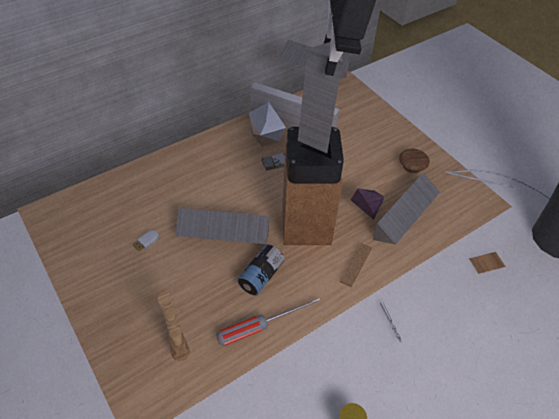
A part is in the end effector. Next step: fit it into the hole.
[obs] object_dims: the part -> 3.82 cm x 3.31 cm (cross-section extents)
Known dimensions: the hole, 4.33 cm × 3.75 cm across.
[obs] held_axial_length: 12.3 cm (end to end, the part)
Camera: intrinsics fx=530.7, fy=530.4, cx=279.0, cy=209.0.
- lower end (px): (316, 141)
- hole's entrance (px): (319, 146)
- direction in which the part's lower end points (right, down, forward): [-0.05, 0.64, 0.77]
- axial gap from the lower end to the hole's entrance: 12.4 mm
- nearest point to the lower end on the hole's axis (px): (320, 138)
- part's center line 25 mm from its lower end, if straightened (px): (318, 125)
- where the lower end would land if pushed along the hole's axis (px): (315, 149)

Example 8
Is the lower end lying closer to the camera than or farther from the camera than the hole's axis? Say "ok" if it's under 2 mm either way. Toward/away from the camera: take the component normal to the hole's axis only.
closer

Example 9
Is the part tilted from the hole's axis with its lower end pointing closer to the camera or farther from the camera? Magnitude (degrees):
1° closer

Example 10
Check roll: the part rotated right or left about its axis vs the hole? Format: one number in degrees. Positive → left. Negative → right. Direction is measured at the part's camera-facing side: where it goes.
1

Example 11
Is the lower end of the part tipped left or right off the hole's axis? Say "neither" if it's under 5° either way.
neither

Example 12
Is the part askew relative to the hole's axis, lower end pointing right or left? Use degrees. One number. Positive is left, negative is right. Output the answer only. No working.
1
